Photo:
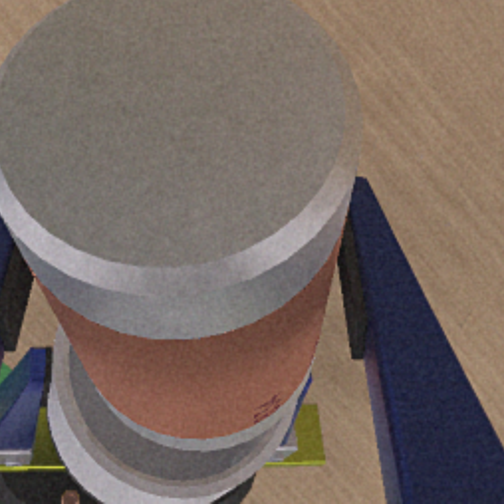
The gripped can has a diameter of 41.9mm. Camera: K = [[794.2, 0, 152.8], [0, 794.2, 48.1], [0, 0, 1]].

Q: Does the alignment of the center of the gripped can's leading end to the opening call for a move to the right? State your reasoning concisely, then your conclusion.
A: Leading end at x=198, y=326, opening at x=178, y=357
Gap along the axis ≈ 31.6 mm
Pushed straight in, it lands at x=169, y=372
Its miss has a component of 9.0 px to the left
Scale that way ≈ 4.61 px/mm
Offset = 9.0 / 4.61 = 2.0 mm
So: yes
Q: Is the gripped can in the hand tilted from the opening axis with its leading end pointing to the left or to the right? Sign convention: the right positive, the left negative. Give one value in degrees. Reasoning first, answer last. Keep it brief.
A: Leading end at x=198, y=326
50 mm back along its center line: x=180, y=199
If it were straight, that would be at x=272, y=207
The difference has a component of 89.5 px to the left
At about 7.46 px/mm, that's 89.5 / 7.46 = 12.0 mm
Its tail end leans asin(12.0 / 50) = 14° that way, so its leading end points to the right
So: 14
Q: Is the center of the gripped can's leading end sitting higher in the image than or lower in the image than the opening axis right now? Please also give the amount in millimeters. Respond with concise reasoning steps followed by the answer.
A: Leading end at x=198, y=326, opening at x=178, y=357
Gap along the axis ≈ 31.6 mm
Pushed straight in, it lands at x=169, y=372
Its miss has a component of 15.9 px toward the bottom of the picture
Scale that way ≈ 4.86 px/mm
Offset = 15.9 / 4.86 = 3.3 mm
So: lower, 3.3 mm
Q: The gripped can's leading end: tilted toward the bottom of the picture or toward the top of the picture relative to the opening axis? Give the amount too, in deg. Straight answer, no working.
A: down, 1 degree
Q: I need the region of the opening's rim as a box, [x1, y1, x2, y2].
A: [69, 253, 284, 478]
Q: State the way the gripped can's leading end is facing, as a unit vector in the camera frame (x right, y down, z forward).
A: [0.09, 0.61, 0.79]
